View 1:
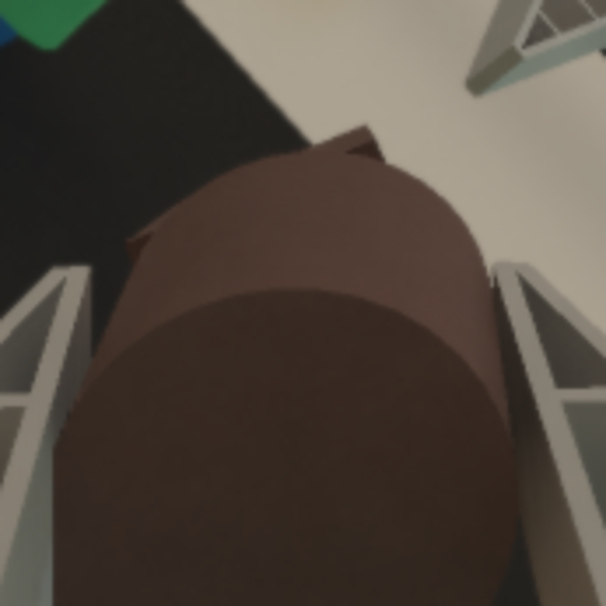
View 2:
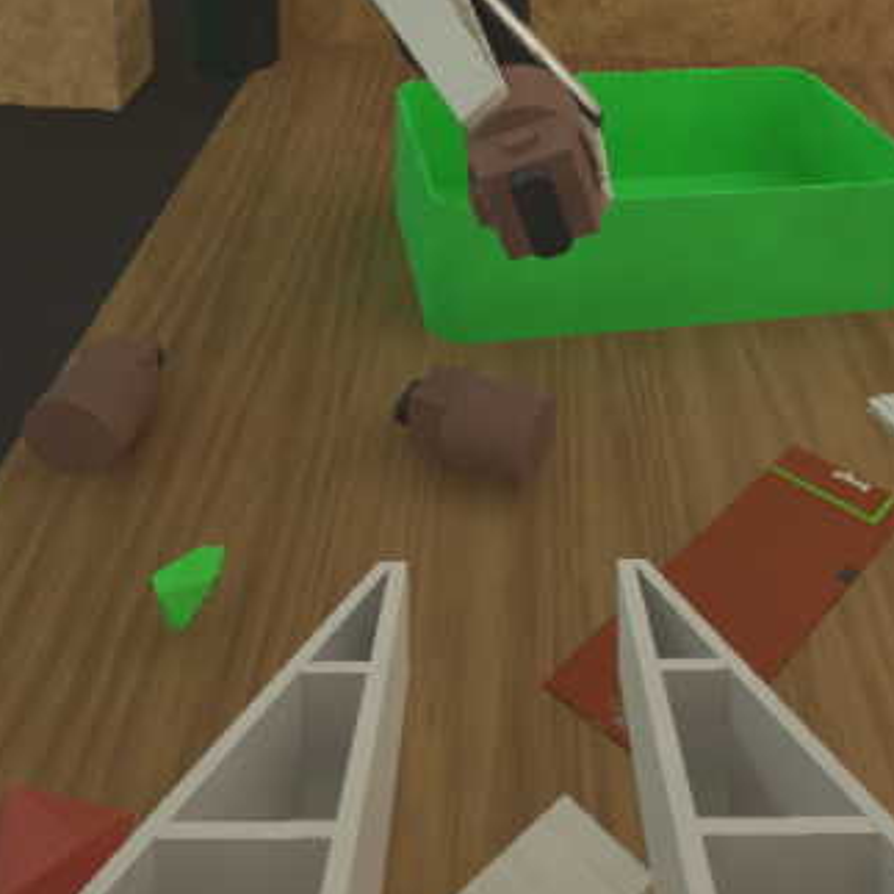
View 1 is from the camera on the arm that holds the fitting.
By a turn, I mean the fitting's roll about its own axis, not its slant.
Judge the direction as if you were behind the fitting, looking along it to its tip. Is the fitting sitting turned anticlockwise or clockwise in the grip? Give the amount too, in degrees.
23 degrees anticlockwise
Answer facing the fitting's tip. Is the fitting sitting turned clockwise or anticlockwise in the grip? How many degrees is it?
23 degrees clockwise
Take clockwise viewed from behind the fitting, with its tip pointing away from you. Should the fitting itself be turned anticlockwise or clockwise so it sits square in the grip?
Clockwise
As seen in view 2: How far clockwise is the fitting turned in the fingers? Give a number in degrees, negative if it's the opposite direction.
23
